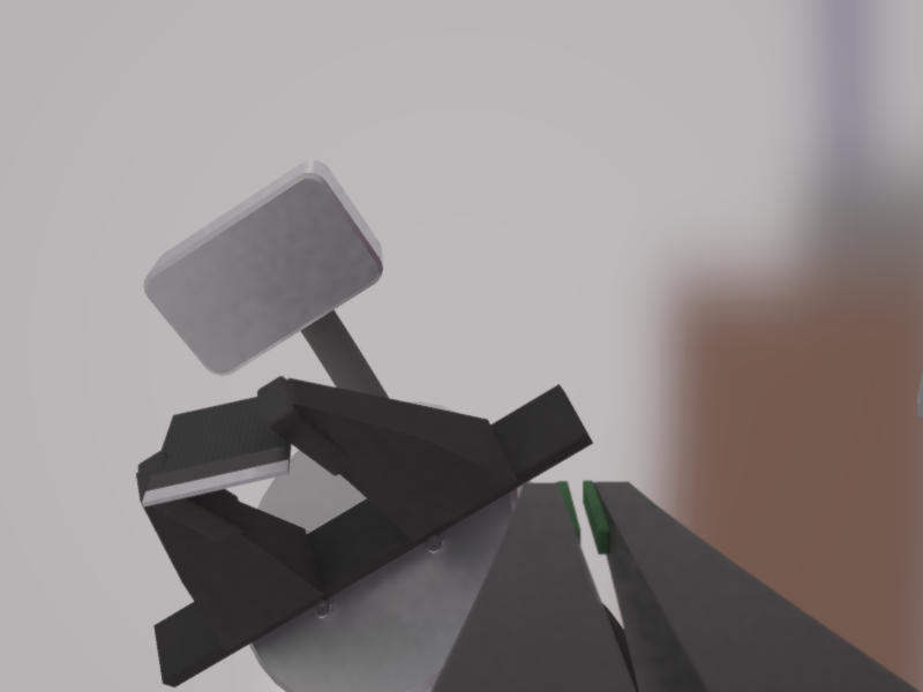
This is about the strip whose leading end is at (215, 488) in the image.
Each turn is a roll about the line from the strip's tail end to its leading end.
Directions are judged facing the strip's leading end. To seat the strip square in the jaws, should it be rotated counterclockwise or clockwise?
Counterclockwise
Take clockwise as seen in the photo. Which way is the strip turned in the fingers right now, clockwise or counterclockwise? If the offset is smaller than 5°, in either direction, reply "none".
Clockwise
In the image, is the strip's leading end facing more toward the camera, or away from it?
Toward
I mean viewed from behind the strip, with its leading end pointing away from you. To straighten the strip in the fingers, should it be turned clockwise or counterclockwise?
Clockwise
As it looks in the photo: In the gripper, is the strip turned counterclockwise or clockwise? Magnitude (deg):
21° clockwise
